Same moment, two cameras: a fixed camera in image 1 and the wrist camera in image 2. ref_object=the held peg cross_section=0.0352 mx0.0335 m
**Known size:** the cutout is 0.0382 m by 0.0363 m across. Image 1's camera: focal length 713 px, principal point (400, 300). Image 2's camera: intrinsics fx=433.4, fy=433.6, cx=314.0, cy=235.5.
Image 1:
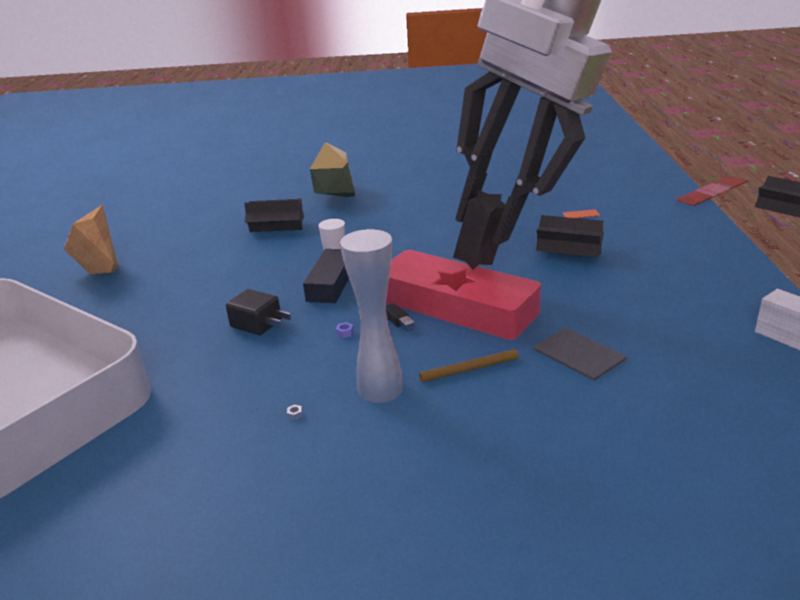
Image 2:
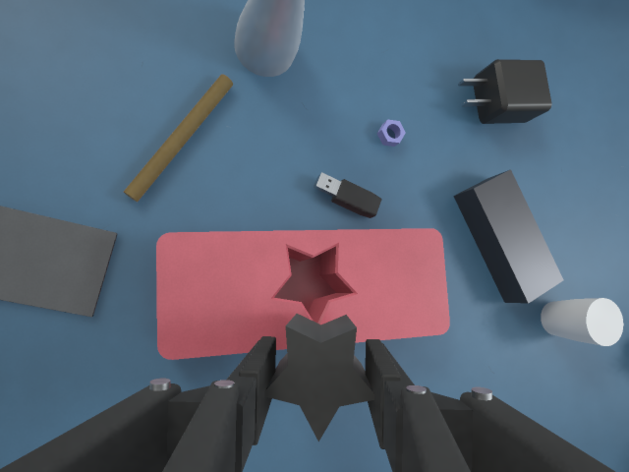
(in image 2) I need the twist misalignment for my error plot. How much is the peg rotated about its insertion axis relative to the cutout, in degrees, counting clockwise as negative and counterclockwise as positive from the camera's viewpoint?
-4°
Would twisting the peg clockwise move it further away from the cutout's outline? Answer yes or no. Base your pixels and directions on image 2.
Yes
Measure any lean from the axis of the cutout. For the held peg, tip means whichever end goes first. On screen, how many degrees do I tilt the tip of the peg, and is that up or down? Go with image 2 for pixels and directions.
4°, down
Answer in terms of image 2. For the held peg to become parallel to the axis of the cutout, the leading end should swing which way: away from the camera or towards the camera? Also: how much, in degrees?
Towards, 16°
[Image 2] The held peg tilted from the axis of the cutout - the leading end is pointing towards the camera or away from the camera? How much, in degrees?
Away, 16°
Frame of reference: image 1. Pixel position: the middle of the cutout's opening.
(454, 279)
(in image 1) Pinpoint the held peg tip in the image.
(472, 257)
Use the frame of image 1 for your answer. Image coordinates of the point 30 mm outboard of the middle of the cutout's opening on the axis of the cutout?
(453, 247)
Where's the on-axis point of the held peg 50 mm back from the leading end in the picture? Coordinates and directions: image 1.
(486, 209)
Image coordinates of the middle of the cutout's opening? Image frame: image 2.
(314, 281)
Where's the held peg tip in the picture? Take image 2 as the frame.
(320, 348)
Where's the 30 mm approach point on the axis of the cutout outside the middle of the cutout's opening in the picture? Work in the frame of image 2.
(335, 279)
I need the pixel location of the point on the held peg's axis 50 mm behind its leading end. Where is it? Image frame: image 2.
(320, 371)
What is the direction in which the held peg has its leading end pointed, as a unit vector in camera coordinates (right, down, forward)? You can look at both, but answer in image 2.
[0.02, 0.11, 0.99]
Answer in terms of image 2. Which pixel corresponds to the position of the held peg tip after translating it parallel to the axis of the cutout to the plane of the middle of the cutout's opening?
(315, 346)
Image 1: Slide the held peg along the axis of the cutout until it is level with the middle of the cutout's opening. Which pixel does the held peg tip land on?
(472, 265)
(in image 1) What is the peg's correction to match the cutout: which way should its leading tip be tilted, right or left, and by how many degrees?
Right, 14 degrees
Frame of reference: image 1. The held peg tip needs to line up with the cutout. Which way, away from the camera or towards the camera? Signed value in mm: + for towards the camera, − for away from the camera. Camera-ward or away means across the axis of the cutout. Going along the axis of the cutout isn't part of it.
24
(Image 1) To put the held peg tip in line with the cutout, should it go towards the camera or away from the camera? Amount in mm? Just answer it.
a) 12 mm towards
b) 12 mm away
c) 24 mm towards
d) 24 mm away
c
